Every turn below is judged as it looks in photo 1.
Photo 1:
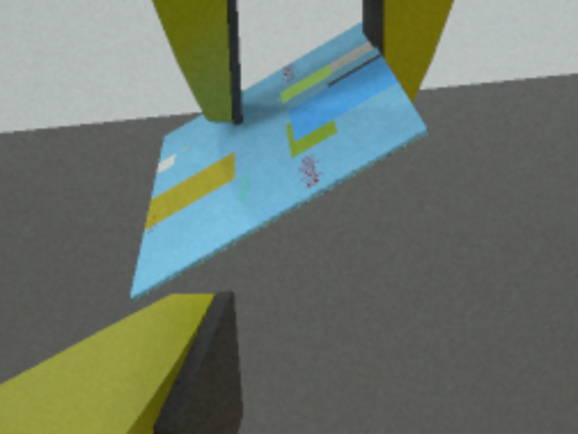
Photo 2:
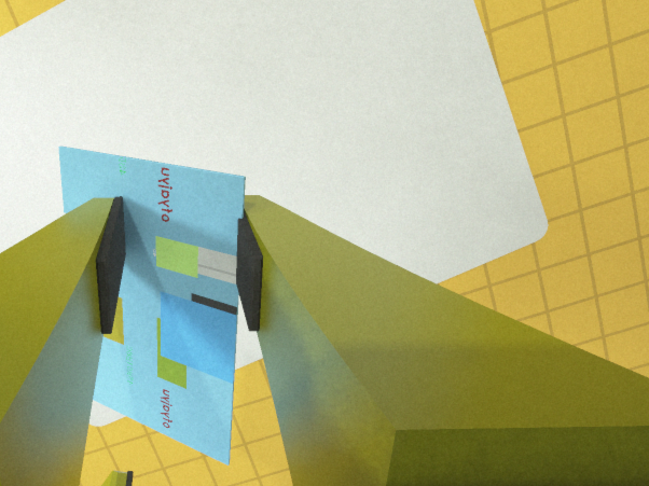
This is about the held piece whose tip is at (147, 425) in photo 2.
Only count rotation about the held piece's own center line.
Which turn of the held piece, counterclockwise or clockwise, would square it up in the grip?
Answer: Clockwise
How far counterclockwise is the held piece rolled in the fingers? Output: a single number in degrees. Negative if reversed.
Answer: 29.6
